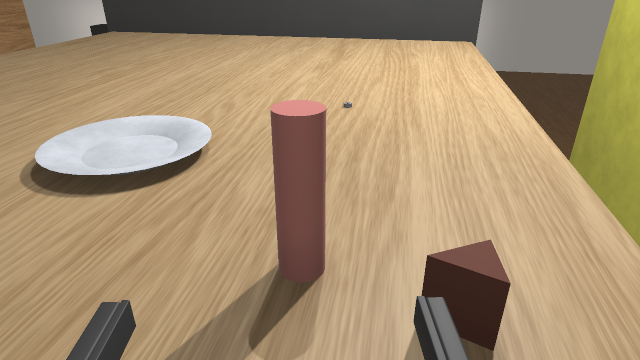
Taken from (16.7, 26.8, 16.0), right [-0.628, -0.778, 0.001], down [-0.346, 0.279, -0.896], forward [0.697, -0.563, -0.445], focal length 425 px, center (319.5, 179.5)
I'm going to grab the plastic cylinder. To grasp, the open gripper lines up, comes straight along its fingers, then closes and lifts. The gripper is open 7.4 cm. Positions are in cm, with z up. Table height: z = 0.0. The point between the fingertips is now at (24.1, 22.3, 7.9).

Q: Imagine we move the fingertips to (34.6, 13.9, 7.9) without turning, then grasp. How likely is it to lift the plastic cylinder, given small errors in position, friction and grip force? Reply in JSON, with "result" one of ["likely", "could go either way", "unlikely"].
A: {"result": "likely"}

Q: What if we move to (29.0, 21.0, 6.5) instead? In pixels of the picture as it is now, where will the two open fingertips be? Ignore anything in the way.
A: (136, 252) and (332, 249)

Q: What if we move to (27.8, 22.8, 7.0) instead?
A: (88, 276) and (314, 273)

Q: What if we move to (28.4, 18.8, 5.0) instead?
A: (201, 267) and (381, 265)

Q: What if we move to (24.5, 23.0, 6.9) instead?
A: (111, 343) and (382, 338)

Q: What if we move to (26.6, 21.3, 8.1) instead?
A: (140, 248) and (374, 245)
